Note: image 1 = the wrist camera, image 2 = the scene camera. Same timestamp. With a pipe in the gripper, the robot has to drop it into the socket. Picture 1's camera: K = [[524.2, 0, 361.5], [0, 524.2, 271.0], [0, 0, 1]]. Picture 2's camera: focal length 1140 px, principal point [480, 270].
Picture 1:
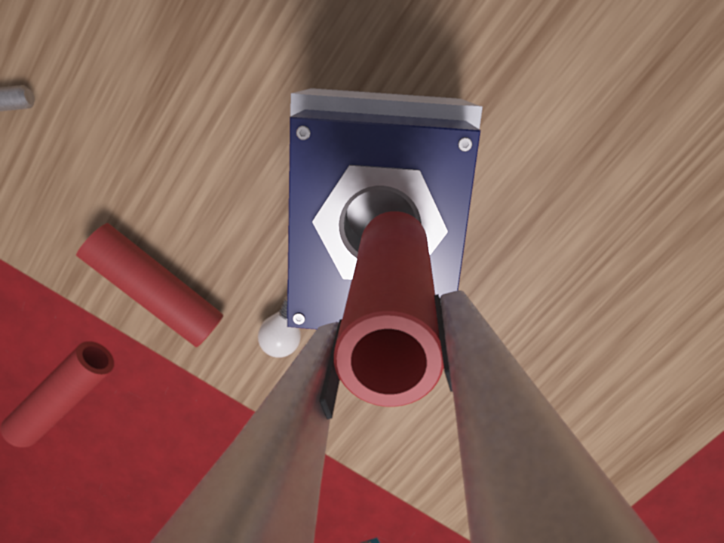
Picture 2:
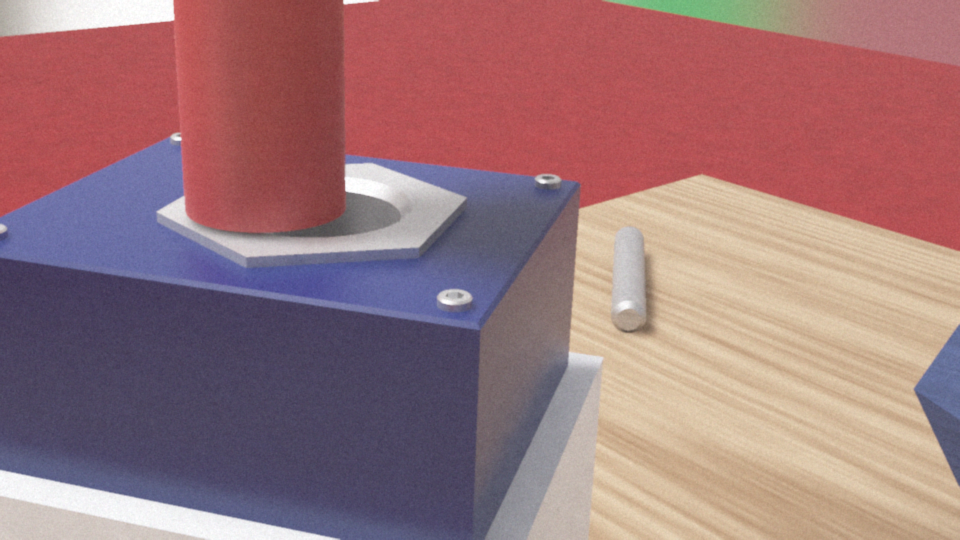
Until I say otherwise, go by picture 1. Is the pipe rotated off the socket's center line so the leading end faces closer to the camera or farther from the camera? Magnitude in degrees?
closer, 1°
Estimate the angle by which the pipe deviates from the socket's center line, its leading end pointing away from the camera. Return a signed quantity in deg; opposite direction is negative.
-1
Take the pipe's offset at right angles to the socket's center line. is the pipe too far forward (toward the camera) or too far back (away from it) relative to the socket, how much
too far back, 7.0 mm
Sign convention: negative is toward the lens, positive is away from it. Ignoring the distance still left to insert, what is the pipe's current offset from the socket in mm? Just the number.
7.0
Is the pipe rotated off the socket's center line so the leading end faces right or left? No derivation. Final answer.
right
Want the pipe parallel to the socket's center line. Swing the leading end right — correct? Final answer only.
no
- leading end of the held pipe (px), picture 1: [394, 243]
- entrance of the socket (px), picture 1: [379, 226]
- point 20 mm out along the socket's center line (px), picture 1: [379, 242]
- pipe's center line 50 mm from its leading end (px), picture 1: [392, 294]
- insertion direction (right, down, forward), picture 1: [0.04, -0.36, 0.93]
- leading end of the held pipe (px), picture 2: [266, 207]
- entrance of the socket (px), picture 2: [316, 204]
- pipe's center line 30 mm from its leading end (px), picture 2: [260, 30]
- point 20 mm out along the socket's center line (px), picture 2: [314, 91]
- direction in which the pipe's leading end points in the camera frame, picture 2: [-0.03, 0.94, 0.34]
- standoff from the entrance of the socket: 0.6 mm
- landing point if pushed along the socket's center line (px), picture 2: [266, 211]
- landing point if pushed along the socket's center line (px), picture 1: [394, 243]
